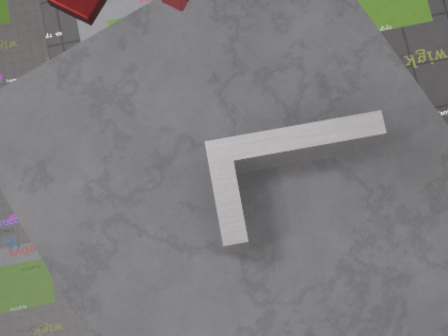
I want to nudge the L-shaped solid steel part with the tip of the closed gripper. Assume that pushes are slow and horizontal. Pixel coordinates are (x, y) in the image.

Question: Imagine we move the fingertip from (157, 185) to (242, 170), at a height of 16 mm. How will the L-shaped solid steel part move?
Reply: It slides along with almost no turn.
